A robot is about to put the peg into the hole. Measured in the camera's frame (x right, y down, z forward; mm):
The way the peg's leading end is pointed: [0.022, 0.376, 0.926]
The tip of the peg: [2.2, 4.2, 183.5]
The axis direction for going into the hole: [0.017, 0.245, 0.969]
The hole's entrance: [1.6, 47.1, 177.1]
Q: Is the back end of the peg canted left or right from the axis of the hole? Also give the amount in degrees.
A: 0°

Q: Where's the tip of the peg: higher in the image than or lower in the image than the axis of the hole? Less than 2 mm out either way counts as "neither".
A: Higher

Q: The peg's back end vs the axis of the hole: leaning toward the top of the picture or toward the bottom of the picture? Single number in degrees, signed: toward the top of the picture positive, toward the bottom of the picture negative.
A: 8

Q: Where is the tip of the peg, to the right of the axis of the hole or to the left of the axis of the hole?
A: Right
